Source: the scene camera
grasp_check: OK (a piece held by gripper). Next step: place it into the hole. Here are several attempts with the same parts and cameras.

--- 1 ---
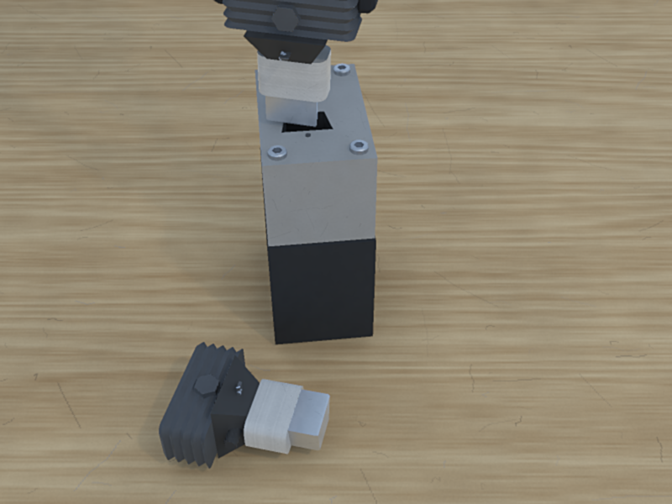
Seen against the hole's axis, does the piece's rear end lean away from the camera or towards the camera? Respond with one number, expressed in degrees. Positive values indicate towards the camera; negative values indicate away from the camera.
+0.6
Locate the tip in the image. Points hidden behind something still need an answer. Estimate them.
(295, 114)

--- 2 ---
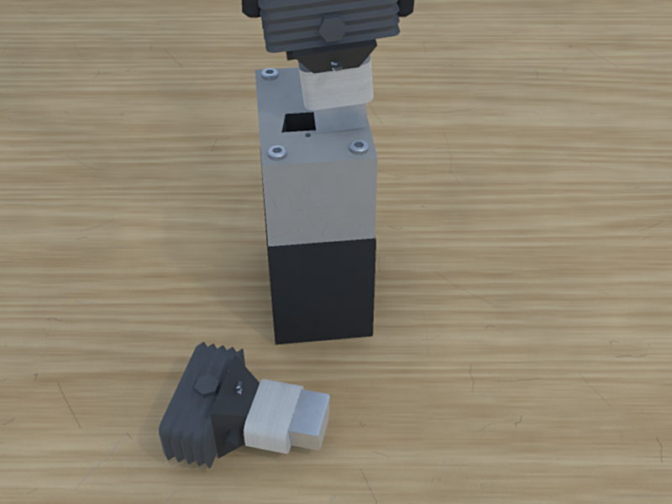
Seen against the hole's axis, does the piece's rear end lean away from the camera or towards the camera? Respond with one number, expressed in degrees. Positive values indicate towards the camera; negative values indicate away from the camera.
+1.8
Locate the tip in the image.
(340, 121)

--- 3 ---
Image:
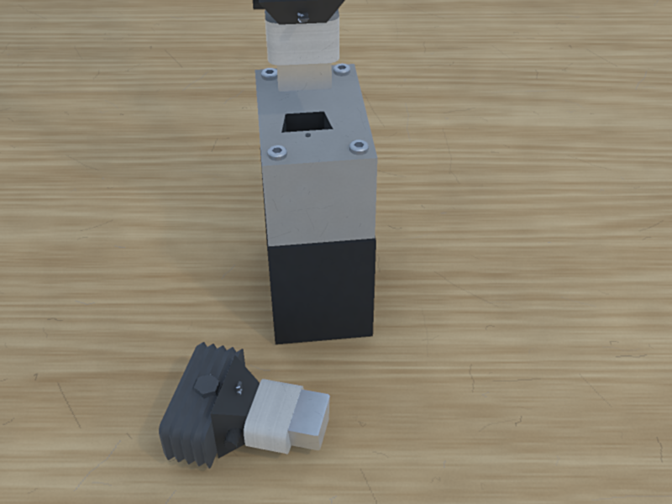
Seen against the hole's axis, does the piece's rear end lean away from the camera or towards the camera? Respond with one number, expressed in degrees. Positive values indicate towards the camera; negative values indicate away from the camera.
0.0
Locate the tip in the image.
(304, 82)

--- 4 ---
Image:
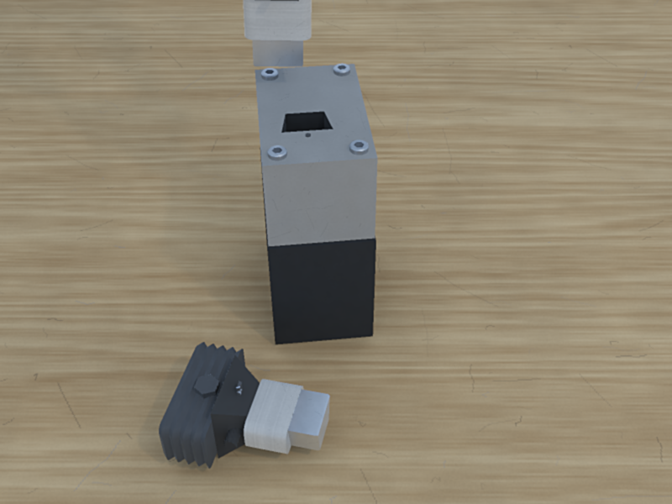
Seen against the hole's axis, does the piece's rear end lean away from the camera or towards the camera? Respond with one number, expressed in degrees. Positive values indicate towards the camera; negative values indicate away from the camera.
-3.9
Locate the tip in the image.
(278, 59)

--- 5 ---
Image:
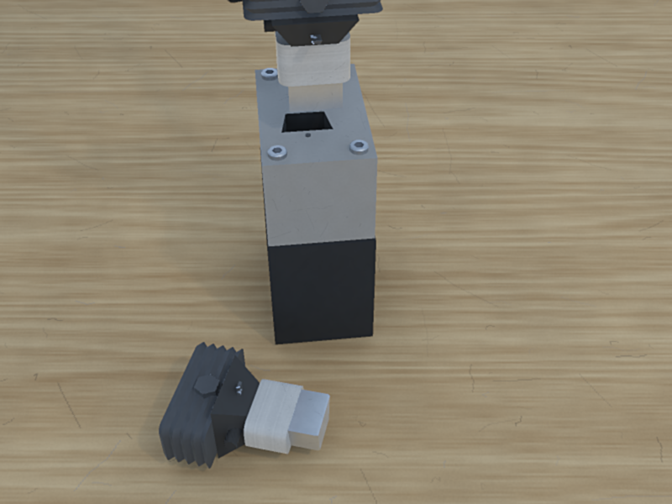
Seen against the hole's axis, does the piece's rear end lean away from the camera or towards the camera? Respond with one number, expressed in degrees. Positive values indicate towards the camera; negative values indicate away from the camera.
0.0
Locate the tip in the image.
(314, 101)

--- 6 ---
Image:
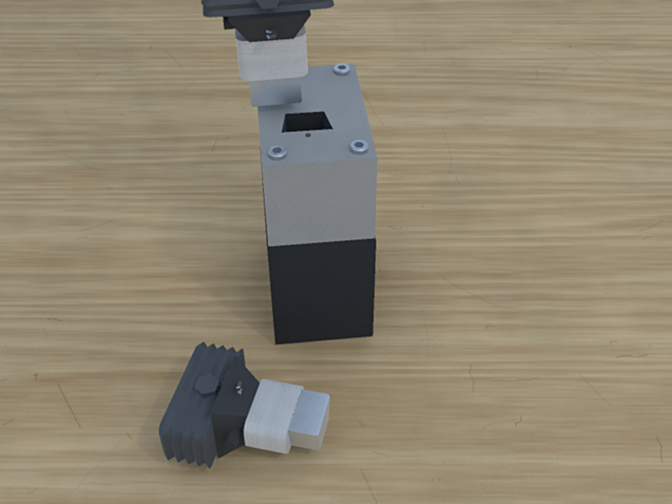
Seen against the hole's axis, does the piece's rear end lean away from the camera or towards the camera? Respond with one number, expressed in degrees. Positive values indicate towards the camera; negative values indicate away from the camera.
-2.7
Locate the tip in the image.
(275, 97)

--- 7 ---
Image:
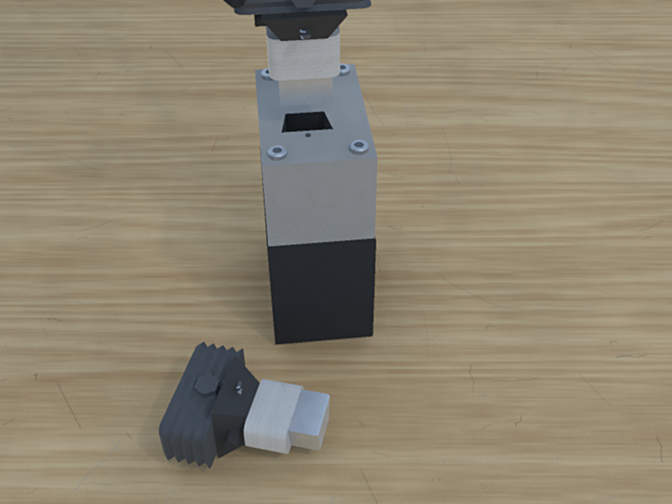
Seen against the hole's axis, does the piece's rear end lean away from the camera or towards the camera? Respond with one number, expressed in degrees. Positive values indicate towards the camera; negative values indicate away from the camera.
0.0
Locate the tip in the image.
(305, 96)

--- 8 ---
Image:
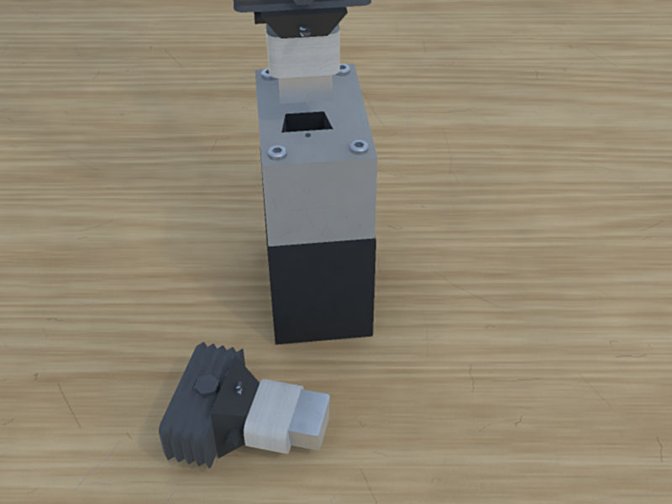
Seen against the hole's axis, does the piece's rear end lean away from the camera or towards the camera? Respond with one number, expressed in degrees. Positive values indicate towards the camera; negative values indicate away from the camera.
0.0
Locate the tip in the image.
(305, 93)
